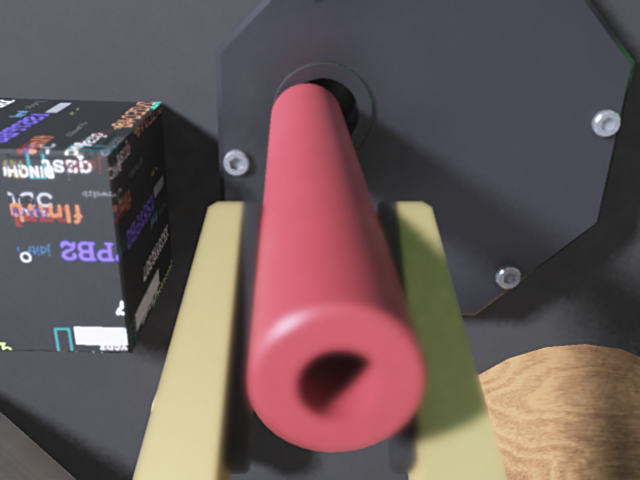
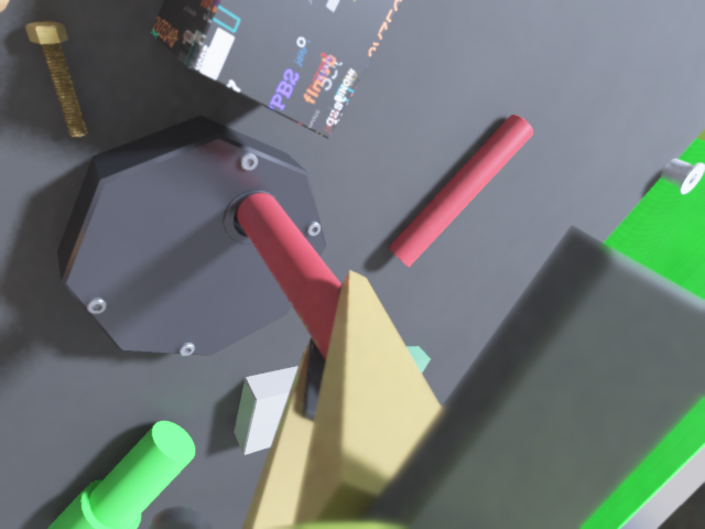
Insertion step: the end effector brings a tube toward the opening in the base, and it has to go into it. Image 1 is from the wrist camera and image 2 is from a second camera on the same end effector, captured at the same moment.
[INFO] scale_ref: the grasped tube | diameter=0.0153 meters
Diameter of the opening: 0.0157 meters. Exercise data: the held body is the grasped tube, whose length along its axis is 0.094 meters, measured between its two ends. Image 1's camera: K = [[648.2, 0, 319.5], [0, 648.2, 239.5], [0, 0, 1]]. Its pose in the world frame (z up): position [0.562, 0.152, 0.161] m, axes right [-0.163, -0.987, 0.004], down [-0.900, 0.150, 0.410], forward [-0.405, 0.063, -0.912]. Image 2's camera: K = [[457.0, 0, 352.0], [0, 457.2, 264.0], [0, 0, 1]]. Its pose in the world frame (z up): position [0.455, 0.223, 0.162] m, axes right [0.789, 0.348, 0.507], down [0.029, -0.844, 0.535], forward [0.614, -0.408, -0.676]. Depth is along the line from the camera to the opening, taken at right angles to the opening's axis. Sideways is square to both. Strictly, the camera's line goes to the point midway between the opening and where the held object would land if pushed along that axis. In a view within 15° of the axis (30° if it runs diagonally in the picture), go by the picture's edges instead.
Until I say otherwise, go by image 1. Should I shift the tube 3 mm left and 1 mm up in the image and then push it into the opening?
Not yet. That move goes the wrong way. Tilt the tube's rear end 3° left, pivoting on its tip. Shift the tube 3 mm right and 1 mm up in the image. Then guide it straight in.
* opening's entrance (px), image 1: (322, 114)
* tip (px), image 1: (306, 119)
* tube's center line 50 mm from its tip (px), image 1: (316, 201)
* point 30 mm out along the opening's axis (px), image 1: (324, 154)
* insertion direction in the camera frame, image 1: [0.00, -0.41, 0.91]
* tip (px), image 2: (258, 212)
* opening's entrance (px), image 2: (254, 218)
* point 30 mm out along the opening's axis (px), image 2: (287, 262)
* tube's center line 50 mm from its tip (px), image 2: (318, 297)
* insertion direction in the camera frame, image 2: [-0.51, -0.54, 0.68]
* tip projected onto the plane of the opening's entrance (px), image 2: (256, 210)
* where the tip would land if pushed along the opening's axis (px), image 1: (306, 117)
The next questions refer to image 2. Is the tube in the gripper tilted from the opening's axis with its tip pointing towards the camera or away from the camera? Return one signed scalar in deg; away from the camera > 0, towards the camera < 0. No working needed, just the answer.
-1
